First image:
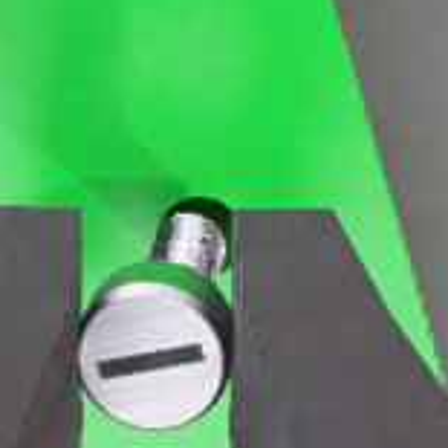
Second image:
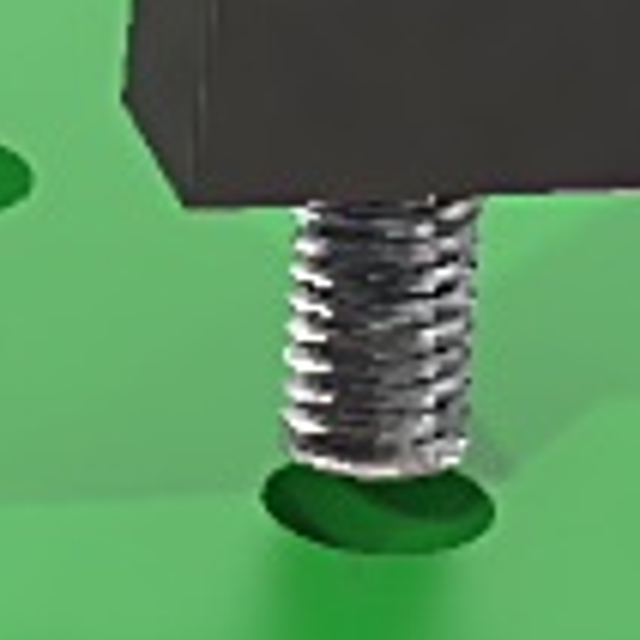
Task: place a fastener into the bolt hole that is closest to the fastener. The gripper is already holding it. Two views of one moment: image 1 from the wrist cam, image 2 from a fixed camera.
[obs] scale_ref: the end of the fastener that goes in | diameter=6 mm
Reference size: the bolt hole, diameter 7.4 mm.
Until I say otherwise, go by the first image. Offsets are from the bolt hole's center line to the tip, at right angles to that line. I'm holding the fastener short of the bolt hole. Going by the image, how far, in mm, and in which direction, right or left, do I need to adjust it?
0.8 mm, right
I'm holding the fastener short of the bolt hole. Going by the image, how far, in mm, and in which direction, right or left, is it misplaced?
0.8 mm, left
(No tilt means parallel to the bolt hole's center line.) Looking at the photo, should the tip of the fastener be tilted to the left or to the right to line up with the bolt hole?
To the left.
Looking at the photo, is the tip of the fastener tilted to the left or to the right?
To the right.
